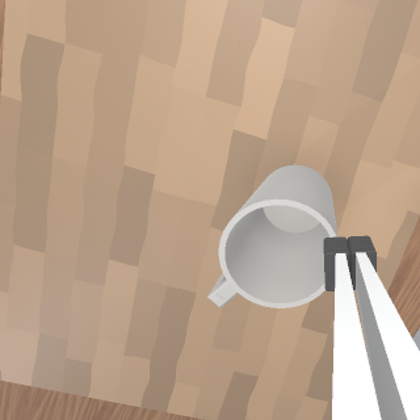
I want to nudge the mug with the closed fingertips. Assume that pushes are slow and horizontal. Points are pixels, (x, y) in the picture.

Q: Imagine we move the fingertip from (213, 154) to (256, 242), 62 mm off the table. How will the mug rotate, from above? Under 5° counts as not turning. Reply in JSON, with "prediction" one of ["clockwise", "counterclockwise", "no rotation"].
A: {"prediction": "counterclockwise"}

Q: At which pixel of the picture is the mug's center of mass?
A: (284, 223)

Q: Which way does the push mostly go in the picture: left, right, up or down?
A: down
